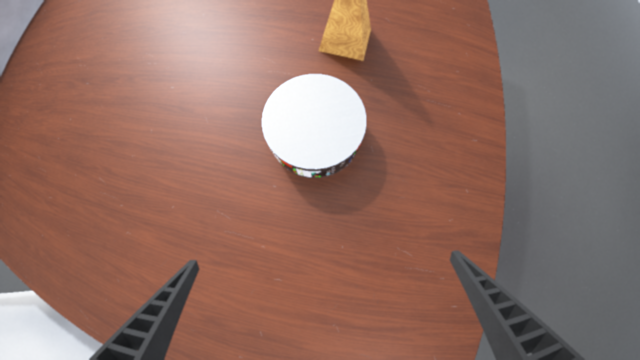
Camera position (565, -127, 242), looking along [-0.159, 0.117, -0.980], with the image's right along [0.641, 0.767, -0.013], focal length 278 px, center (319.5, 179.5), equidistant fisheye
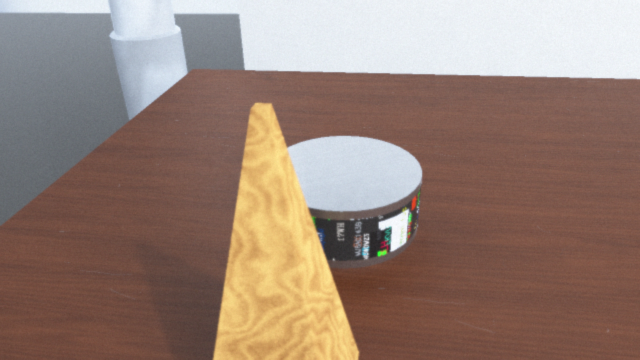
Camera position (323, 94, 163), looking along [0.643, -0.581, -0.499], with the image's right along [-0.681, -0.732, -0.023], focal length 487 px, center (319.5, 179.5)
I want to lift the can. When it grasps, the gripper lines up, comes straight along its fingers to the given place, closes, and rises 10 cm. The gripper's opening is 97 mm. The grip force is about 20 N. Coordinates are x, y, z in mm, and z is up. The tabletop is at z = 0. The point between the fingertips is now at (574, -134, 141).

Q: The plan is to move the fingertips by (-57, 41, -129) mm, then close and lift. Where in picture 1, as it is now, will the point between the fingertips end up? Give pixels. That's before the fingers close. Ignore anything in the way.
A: (317, 165)

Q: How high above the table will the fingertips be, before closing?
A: 12 mm

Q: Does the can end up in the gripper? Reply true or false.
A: false

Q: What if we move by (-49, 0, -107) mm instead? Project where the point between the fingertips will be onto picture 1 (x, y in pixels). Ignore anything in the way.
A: (282, 200)

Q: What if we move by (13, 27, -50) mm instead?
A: (378, 242)
